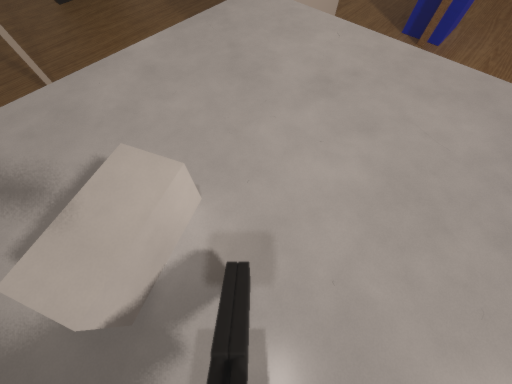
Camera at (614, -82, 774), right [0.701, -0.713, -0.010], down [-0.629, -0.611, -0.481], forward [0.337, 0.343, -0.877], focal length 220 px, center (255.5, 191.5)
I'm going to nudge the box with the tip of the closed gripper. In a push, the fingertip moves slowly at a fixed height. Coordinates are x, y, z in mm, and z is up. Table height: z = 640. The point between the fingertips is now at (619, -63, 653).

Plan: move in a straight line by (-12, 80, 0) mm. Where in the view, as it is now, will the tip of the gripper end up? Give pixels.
(136, 195)

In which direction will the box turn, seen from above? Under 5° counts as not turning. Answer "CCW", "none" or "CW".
CCW
